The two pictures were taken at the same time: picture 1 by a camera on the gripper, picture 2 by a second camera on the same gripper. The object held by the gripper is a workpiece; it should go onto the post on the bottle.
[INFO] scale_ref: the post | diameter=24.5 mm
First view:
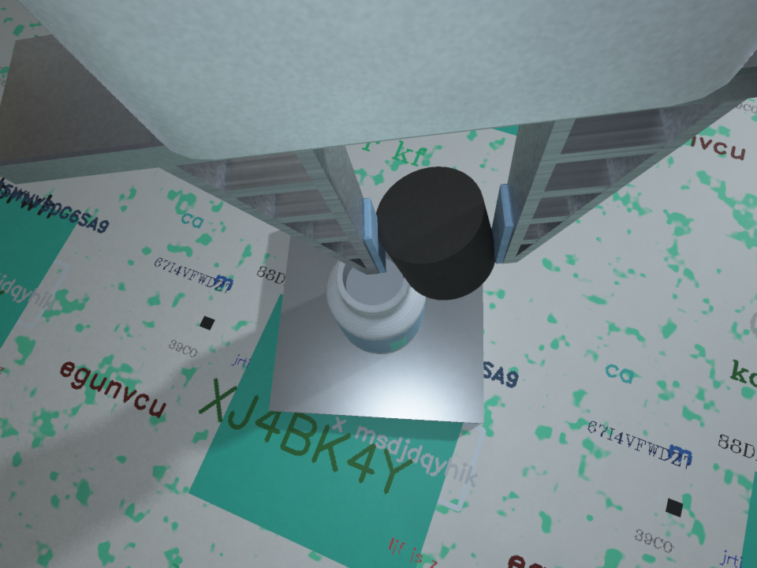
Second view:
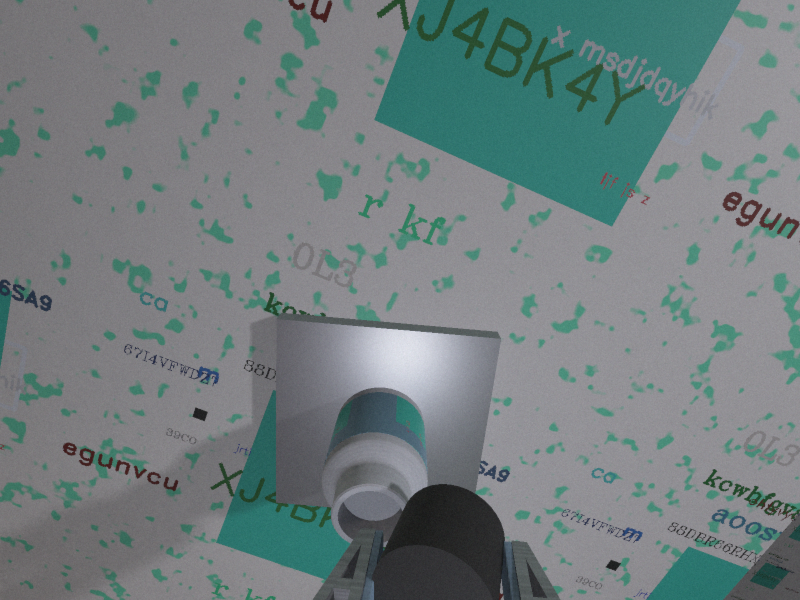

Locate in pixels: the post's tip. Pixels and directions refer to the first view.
[373, 275]
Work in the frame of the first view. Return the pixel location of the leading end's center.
[447, 256]
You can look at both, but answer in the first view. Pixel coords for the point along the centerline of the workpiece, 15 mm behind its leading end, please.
[436, 232]
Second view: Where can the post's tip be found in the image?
[370, 518]
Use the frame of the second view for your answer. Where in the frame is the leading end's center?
[451, 531]
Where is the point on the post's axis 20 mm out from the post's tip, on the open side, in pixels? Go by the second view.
[364, 576]
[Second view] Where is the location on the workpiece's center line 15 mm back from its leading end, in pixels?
[440, 570]
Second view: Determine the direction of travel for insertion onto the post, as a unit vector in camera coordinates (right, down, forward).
[0.02, -0.30, 0.95]
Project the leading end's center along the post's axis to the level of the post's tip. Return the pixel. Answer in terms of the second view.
[449, 512]
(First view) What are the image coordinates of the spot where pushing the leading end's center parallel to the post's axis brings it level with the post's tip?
[445, 264]
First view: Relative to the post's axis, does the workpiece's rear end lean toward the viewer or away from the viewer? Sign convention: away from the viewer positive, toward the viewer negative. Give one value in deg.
6.6
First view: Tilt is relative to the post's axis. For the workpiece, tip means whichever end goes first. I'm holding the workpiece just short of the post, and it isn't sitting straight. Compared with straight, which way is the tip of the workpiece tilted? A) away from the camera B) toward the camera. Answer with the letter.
B
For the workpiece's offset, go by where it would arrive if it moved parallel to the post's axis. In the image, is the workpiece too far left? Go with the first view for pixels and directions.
No
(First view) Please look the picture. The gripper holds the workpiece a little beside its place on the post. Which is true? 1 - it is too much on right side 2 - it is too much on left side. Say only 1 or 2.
1
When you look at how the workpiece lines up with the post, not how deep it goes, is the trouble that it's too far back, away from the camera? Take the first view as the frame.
Yes
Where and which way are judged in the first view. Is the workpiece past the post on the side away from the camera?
Yes
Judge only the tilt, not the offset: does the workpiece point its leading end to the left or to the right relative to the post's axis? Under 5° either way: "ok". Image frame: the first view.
Right
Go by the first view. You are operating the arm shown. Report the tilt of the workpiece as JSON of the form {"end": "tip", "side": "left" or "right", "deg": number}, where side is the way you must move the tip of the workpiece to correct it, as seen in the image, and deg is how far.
{"end": "tip", "side": "left", "deg": 16.6}
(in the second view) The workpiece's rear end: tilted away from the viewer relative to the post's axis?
No
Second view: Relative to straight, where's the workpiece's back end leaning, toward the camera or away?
It's leaning toward the camera.
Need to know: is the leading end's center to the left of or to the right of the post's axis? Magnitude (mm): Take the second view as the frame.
23.8 mm right
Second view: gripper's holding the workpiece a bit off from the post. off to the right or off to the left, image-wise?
to the right
